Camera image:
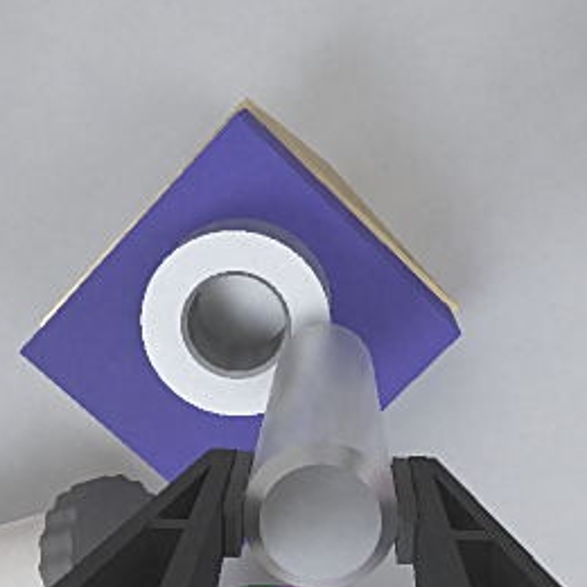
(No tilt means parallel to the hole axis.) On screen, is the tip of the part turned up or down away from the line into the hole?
down
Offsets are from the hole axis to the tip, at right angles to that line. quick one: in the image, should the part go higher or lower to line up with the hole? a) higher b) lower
a
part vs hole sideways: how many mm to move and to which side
13.8 mm, left
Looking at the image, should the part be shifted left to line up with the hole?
Yes
